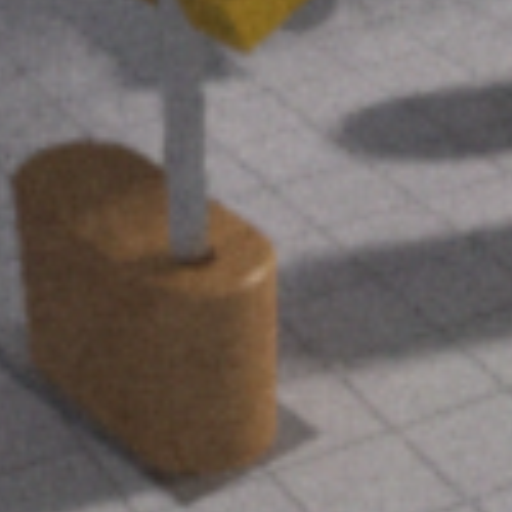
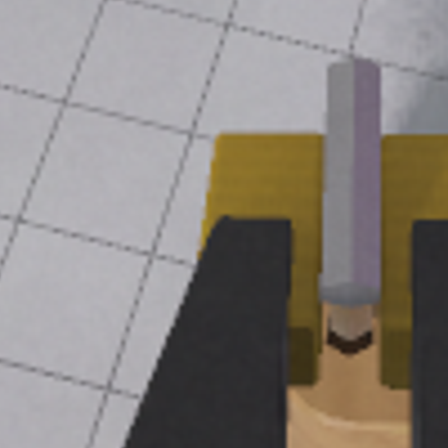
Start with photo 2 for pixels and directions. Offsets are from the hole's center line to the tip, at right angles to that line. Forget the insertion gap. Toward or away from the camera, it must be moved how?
Toward the camera
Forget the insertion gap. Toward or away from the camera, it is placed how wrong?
Too far away from the camera
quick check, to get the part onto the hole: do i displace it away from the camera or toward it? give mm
toward the camera, 1 mm
